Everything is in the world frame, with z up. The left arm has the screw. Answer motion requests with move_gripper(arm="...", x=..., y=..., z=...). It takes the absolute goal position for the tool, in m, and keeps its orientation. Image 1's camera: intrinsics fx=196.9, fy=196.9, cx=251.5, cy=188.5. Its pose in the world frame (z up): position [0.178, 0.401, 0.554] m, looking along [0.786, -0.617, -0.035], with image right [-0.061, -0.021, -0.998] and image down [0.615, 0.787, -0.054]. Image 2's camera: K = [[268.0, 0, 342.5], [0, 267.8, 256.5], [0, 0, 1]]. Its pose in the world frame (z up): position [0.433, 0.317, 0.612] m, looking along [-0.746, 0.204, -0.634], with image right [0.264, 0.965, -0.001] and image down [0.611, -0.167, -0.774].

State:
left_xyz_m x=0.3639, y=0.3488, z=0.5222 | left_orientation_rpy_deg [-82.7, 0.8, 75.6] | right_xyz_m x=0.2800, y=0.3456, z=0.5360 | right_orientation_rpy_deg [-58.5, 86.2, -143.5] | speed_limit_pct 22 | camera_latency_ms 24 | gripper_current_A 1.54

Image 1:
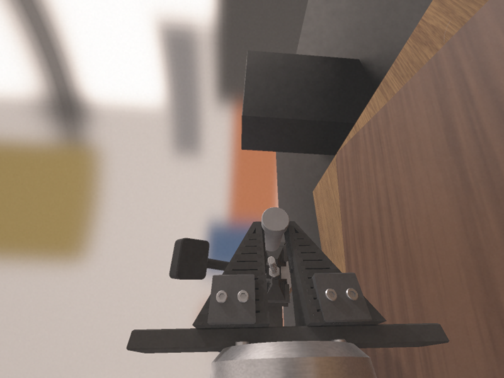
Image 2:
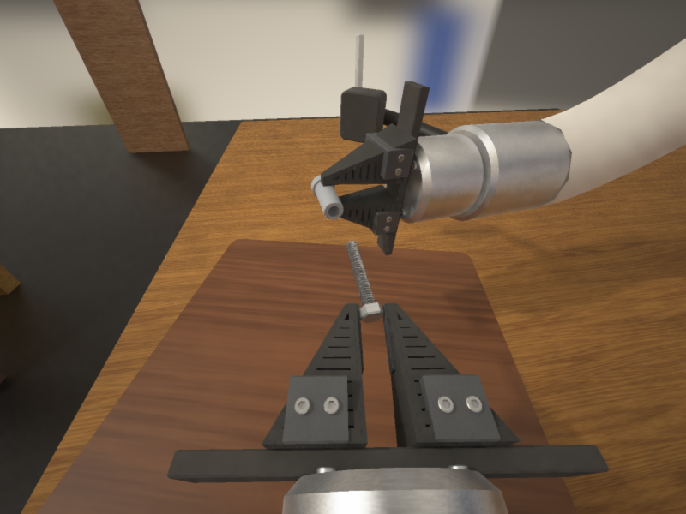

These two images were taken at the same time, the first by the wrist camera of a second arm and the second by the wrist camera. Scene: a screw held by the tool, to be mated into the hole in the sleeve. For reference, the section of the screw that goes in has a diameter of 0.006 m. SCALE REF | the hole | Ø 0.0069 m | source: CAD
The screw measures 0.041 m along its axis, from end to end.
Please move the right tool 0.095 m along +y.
move_gripper(arm="right", x=0.2800, y=0.4406, z=0.5360)
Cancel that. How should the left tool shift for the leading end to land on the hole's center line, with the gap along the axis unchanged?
move_gripper(arm="left", x=0.3640, y=0.3466, z=0.5247)
